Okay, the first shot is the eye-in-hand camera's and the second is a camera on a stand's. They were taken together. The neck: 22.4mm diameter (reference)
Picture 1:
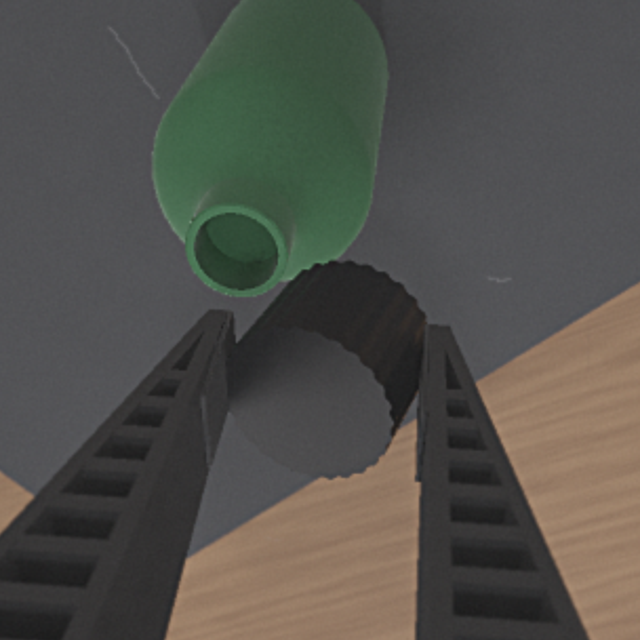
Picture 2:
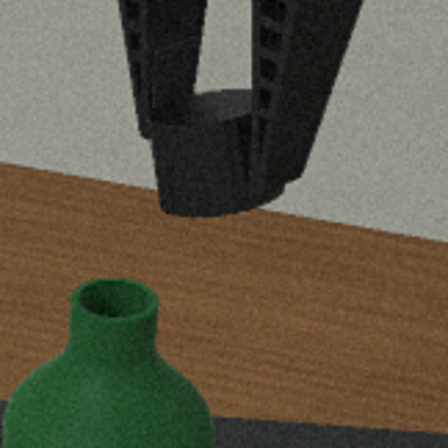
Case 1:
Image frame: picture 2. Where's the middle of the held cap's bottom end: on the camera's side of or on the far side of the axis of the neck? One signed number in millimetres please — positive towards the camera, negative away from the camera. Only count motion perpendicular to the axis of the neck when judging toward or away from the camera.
15

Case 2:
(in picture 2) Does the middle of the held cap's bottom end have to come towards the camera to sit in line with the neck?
No

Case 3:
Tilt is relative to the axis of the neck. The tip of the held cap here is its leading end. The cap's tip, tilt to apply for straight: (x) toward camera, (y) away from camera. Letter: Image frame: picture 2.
y

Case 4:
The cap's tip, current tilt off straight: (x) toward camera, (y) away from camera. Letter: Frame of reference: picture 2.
x
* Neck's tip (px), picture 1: (236,252)
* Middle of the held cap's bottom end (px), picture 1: (354,335)
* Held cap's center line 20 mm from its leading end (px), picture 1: (311,398)
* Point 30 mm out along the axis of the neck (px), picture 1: (208,327)
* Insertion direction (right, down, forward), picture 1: [0.06, -0.64, 0.76]
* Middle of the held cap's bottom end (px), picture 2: (222,197)
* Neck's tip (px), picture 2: (114,298)
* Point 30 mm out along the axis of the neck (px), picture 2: (120,194)
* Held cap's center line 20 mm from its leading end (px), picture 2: (210,117)
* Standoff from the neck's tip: 38 mm
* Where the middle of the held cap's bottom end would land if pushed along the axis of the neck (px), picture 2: (211,335)
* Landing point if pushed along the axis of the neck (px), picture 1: (367,236)
